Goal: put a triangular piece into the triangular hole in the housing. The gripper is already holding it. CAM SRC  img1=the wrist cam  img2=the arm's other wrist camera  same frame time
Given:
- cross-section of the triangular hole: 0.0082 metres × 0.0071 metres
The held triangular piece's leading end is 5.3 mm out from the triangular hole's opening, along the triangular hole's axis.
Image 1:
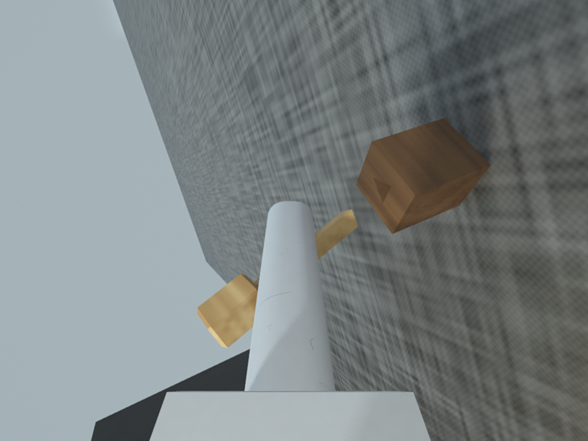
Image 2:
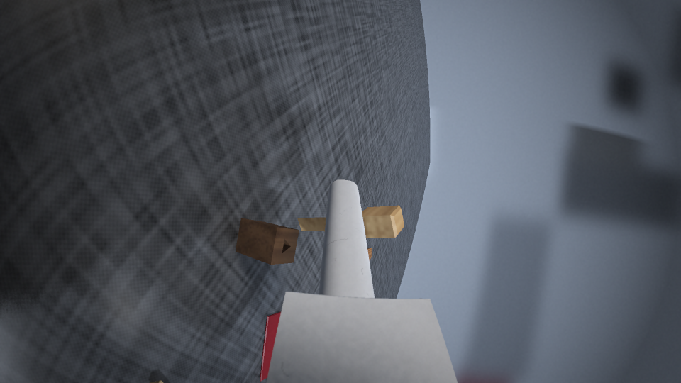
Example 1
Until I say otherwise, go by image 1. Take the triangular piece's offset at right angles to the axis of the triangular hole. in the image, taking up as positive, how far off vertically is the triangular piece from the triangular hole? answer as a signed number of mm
-4.0 mm
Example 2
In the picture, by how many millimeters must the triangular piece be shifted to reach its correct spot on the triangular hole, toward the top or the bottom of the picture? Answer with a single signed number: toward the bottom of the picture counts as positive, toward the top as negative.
-4.0 mm
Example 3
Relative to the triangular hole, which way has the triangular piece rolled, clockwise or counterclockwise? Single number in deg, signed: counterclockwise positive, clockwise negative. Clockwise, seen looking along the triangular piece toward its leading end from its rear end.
30.4
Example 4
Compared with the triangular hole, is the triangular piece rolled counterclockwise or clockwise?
Counterclockwise
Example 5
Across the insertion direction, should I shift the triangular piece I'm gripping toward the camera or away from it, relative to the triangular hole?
I should shift it toward the camera.
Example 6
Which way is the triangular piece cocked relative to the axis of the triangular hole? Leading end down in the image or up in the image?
Up
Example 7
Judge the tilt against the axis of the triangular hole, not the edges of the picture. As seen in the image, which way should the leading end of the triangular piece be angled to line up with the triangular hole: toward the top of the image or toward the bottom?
bottom
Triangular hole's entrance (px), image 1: [382, 189]
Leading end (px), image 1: [351, 215]
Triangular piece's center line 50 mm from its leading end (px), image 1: [224, 317]
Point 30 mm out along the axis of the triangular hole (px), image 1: [290, 223]
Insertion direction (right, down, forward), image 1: [0.89, -0.33, 0.31]
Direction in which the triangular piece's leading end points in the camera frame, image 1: [0.76, -0.58, 0.29]
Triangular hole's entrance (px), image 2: [285, 246]
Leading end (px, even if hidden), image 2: [301, 222]
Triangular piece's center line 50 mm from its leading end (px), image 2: [387, 221]
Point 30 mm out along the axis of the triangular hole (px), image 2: [336, 259]
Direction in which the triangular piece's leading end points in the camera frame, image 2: [-0.80, 0.08, 0.59]
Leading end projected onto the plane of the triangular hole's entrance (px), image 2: [293, 221]
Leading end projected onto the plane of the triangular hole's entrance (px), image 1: [364, 209]
